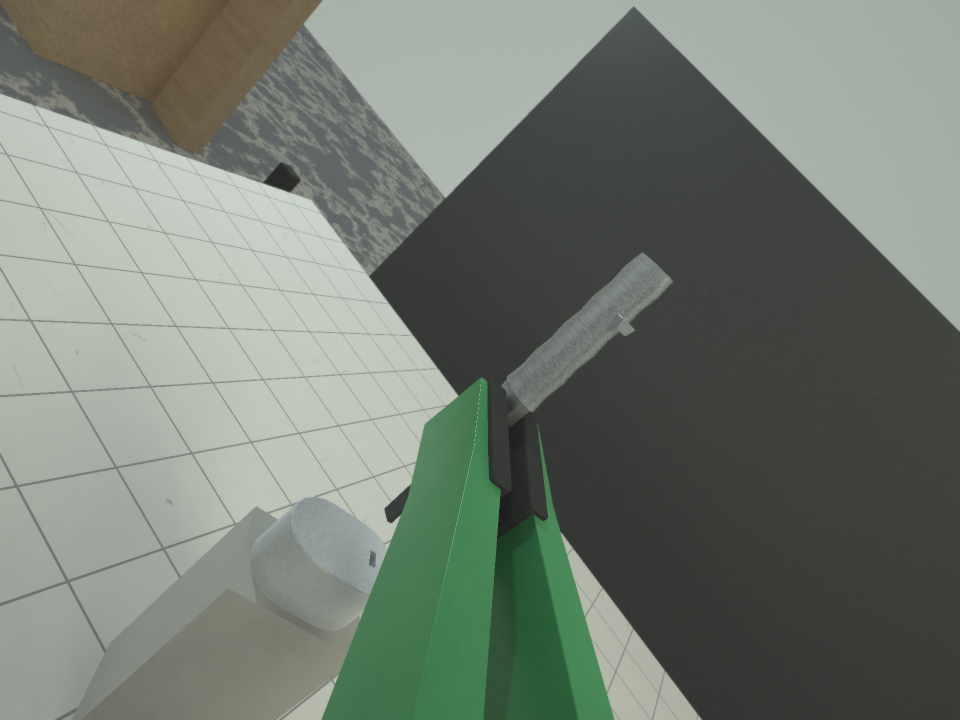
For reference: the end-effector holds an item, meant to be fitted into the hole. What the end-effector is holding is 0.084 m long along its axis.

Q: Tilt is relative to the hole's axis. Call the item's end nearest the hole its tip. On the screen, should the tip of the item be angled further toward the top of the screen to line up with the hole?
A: Yes
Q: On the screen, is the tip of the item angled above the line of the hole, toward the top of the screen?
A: No
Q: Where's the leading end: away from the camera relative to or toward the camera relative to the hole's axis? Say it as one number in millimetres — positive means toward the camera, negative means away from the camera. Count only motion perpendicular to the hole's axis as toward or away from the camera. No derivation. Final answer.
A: -2.1
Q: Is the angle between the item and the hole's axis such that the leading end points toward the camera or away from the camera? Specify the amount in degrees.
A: Toward, 5°
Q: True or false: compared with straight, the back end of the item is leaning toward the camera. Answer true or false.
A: false
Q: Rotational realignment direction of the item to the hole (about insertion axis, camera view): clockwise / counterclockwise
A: clockwise
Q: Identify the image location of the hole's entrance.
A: (373, 558)
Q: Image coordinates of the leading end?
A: (387, 516)
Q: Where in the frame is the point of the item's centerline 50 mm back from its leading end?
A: (541, 374)
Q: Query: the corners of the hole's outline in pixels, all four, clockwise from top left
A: (370, 549), (376, 553), (375, 568), (369, 564)
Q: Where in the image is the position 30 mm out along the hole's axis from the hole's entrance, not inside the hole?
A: (462, 485)
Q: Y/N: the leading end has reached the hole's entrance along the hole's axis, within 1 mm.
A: No
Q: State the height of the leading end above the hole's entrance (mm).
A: 8.8 mm
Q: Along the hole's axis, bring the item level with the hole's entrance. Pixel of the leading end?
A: (362, 537)
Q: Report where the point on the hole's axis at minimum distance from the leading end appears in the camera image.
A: (398, 538)
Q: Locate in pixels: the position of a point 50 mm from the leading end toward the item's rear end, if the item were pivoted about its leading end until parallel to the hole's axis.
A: (544, 383)
